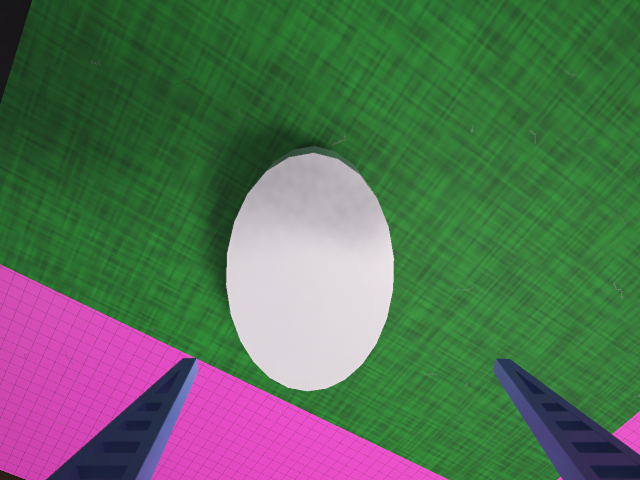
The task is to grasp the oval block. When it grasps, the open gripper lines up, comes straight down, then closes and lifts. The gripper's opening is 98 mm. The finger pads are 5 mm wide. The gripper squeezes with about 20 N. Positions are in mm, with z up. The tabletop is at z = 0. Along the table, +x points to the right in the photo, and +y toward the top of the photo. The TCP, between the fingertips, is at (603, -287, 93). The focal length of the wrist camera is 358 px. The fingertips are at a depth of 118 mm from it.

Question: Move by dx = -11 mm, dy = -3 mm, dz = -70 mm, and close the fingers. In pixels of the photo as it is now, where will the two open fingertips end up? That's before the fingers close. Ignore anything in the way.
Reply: (219, 278) and (409, 279)

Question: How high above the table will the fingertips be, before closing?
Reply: 23 mm

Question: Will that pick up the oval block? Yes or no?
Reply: Yes
